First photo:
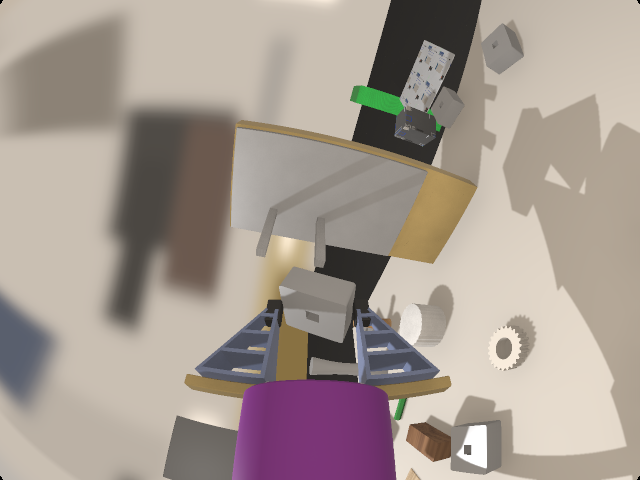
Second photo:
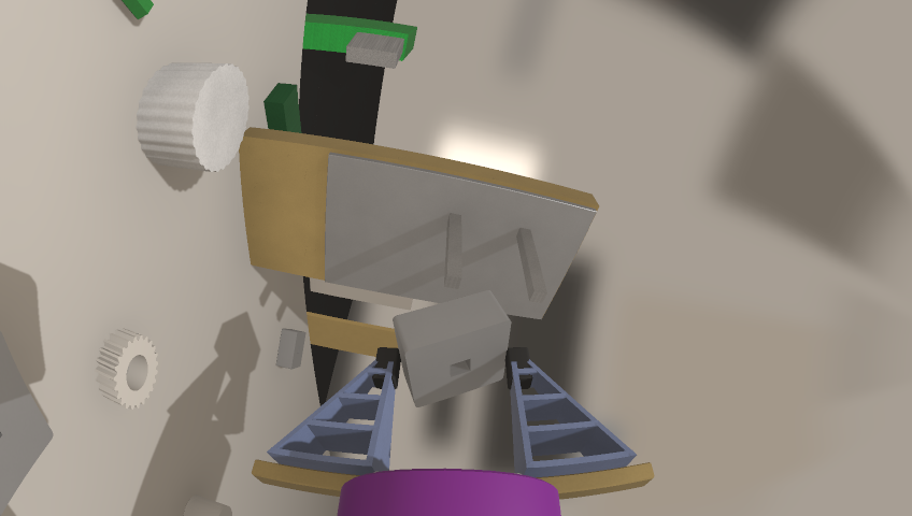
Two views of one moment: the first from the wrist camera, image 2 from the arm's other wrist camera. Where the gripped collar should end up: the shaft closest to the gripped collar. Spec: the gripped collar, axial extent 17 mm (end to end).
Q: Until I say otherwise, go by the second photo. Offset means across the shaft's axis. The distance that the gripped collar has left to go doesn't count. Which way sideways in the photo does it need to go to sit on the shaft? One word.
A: right
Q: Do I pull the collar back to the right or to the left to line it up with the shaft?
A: right
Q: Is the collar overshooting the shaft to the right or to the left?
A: left
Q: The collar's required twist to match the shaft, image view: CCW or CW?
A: CW
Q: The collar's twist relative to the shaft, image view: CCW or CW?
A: CCW
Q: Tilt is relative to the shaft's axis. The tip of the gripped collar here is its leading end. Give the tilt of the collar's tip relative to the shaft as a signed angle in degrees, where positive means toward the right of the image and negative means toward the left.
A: -21.6°
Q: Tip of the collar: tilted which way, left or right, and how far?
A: 21.6° to the left
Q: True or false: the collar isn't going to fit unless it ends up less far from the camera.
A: True
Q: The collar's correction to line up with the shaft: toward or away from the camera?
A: Toward
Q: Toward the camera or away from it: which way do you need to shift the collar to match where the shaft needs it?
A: Toward
